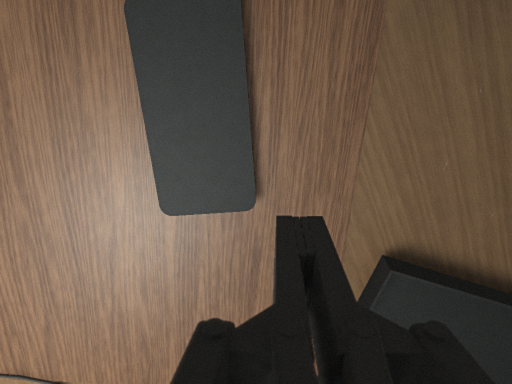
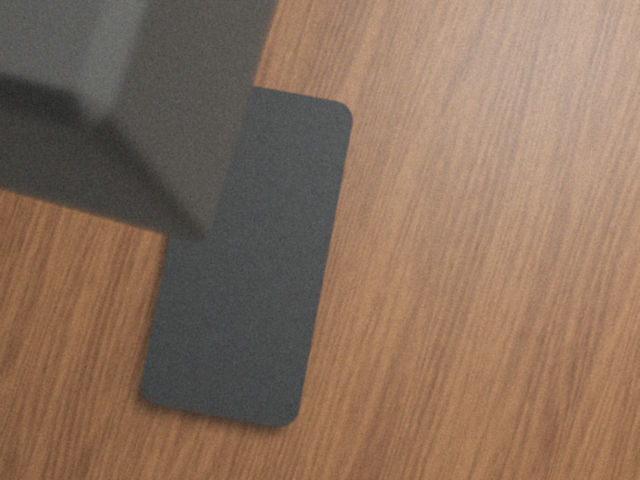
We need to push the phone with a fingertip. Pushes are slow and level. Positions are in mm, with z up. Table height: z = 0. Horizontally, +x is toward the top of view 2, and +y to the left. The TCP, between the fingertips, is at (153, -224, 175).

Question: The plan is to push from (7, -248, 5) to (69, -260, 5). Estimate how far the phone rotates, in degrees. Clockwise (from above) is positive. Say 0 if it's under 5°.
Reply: 0

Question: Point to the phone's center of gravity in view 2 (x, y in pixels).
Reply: (248, 251)
